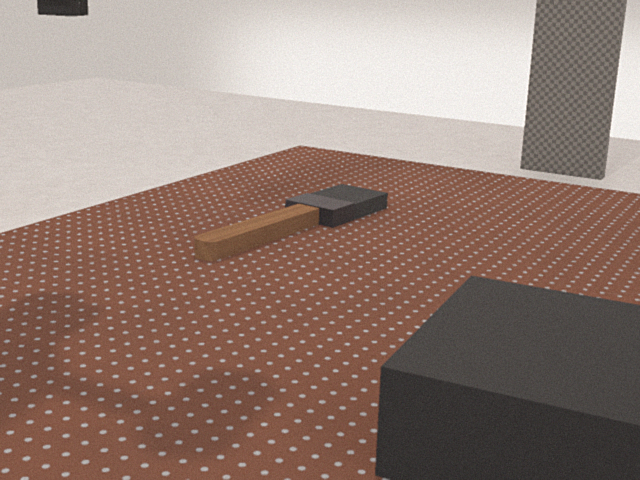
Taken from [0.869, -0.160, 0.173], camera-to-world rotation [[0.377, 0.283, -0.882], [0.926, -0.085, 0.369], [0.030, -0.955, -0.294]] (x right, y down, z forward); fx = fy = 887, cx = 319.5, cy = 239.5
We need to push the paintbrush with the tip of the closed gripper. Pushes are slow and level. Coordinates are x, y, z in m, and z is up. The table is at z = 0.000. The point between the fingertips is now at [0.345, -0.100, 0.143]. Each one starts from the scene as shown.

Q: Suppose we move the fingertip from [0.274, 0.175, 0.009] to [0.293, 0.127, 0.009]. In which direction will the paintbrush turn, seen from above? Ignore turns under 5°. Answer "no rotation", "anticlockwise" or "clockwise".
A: no rotation

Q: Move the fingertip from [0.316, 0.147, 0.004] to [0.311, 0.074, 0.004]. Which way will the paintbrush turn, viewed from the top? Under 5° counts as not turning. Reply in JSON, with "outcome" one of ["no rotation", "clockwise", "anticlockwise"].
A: {"outcome": "anticlockwise"}

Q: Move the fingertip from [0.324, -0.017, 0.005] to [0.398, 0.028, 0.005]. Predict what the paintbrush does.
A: It slides, and turns counterclockwise by about 35° (seen from above).

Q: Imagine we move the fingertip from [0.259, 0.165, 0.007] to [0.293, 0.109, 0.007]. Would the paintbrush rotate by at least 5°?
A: No.

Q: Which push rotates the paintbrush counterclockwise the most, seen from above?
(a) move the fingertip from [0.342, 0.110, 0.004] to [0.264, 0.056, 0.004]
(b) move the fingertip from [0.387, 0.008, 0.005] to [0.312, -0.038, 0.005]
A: (a)

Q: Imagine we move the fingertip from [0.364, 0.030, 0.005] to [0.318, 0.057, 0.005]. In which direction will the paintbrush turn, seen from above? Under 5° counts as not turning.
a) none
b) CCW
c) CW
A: c

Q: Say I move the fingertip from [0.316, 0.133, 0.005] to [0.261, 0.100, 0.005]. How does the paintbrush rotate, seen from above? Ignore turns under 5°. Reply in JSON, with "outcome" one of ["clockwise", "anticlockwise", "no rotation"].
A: {"outcome": "anticlockwise"}

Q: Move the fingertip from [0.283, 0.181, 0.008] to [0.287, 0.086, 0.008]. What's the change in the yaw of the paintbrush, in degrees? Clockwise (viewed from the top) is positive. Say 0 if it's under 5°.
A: -13
